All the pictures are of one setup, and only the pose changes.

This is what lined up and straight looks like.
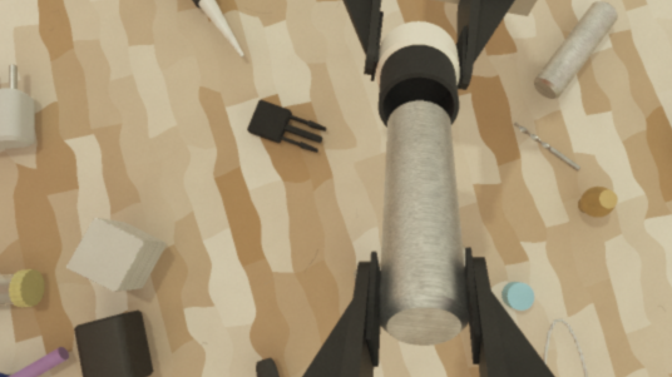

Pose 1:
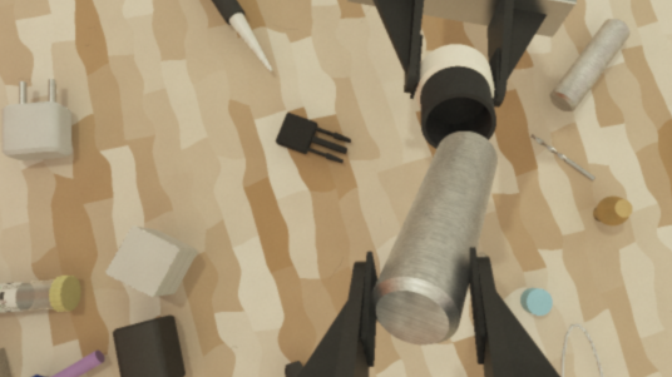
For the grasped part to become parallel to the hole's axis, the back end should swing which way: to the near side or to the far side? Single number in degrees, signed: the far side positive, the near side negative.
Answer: 12.9
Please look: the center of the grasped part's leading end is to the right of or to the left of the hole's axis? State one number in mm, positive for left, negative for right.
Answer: -1.7
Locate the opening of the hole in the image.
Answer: (458, 124)
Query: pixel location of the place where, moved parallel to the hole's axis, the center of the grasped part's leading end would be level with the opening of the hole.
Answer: (462, 121)

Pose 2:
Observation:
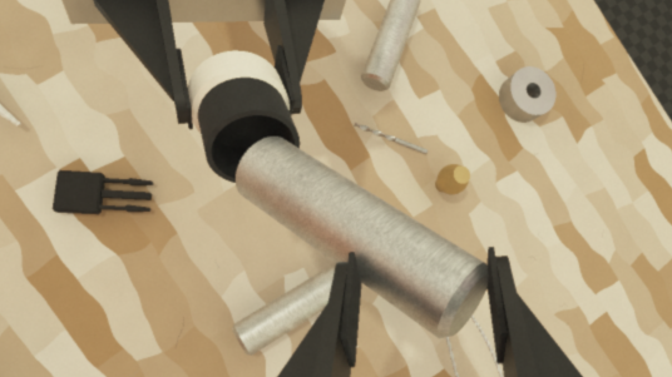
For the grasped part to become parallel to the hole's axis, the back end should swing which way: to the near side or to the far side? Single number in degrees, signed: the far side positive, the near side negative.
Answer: -1.9
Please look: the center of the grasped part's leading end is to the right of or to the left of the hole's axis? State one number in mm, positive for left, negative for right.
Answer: -0.2
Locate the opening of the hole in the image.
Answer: (254, 149)
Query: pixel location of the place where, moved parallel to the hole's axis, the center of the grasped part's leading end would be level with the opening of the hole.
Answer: (257, 156)

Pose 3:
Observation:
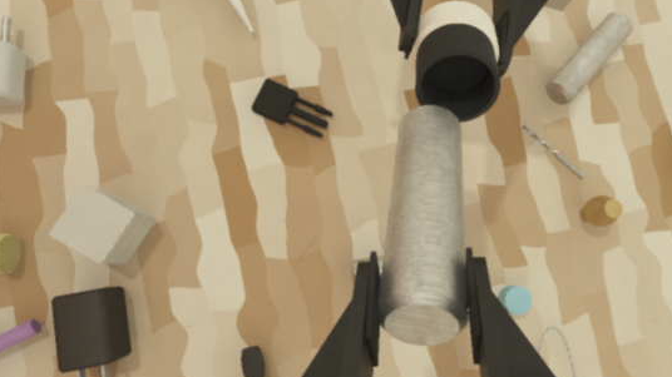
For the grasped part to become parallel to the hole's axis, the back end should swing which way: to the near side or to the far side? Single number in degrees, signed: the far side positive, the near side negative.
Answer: 1.2
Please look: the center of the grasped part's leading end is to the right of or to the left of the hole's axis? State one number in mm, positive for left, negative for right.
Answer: 9.5
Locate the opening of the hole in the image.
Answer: (457, 88)
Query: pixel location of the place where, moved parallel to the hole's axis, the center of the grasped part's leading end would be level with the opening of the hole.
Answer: (429, 114)

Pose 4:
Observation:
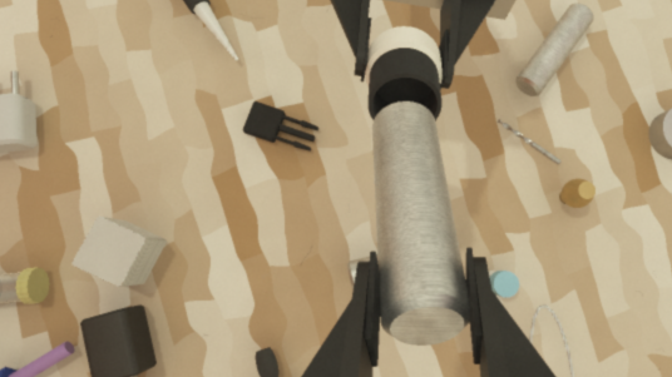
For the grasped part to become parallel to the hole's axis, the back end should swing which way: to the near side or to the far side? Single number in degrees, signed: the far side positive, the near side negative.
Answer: 0.0
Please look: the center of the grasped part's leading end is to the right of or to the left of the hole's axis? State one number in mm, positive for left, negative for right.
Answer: 0.6
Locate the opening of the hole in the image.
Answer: (404, 105)
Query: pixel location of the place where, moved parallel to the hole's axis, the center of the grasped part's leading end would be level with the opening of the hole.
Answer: (402, 85)

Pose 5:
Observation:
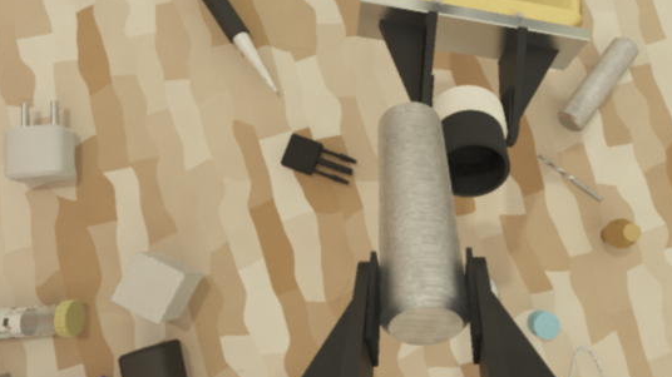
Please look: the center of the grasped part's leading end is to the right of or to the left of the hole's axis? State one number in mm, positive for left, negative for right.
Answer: 19.8
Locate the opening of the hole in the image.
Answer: (471, 170)
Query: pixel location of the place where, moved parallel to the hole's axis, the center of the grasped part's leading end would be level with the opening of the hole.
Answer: (409, 121)

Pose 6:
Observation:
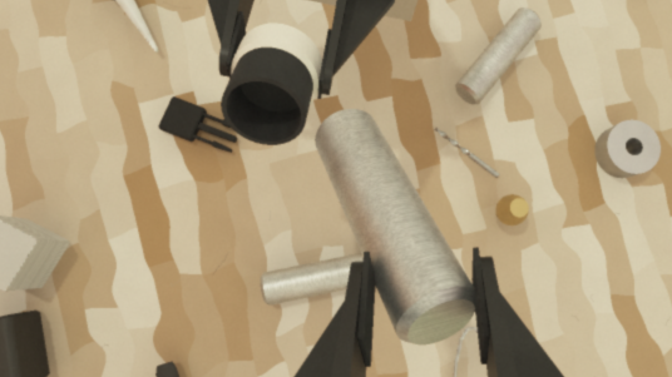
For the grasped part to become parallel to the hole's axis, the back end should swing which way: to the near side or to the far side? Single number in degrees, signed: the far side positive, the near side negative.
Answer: 7.7
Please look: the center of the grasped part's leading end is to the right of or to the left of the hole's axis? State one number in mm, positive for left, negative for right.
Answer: -26.2
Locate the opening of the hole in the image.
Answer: (263, 112)
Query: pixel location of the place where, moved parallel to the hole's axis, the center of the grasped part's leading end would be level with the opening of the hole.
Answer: (346, 120)

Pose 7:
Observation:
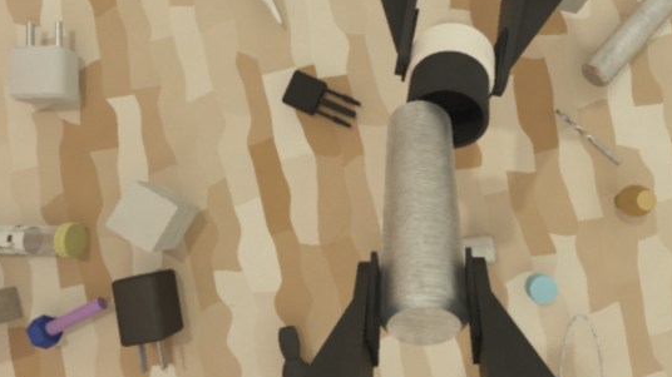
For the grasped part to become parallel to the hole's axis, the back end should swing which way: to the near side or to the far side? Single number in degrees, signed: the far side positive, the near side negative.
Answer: 6.0
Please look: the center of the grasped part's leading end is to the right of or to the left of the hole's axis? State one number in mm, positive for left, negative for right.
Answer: 8.6
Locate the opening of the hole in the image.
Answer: (446, 119)
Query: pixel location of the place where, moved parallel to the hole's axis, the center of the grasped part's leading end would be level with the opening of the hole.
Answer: (419, 120)
